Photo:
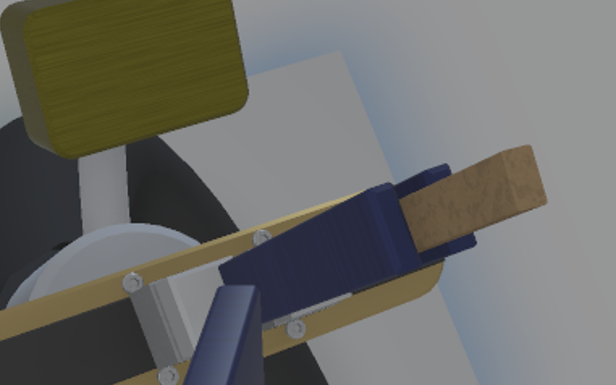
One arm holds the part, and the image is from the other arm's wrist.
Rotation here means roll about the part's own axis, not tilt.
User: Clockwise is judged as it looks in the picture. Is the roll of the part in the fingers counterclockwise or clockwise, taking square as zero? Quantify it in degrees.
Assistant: clockwise, 4°
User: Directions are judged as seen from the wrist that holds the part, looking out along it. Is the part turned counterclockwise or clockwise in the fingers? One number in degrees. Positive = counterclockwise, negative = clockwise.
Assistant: 4
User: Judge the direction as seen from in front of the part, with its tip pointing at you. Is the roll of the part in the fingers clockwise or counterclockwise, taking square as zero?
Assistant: clockwise
